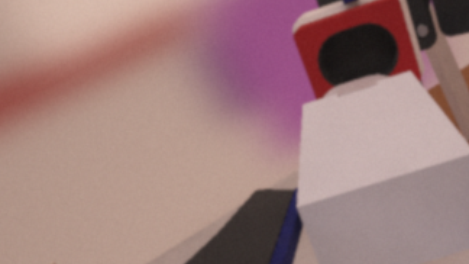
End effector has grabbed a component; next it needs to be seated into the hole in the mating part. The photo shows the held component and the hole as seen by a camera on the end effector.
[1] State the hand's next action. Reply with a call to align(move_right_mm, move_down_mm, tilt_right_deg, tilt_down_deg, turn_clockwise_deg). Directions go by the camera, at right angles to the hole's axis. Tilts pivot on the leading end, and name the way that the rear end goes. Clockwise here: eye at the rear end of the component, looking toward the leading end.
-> align(-2.2, -5.2, -7, 2, -2)
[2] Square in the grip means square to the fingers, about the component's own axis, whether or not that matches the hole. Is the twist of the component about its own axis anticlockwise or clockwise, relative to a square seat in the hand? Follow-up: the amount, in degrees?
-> Anticlockwise, 17°
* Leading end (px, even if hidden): (362, 108)
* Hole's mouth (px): (358, 57)
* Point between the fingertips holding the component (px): (394, 202)
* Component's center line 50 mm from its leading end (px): (391, 199)
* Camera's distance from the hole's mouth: 15.6 cm
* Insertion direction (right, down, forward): [0.03, -0.42, 0.91]
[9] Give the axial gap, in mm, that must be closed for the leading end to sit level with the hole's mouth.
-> Can't tell exactly from nearly end-on: about 18 to 35 mm. A look from the side would settle it.
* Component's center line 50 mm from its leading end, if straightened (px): (350, 208)
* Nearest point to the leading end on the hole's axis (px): (352, 85)
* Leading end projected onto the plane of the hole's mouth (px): (366, 76)
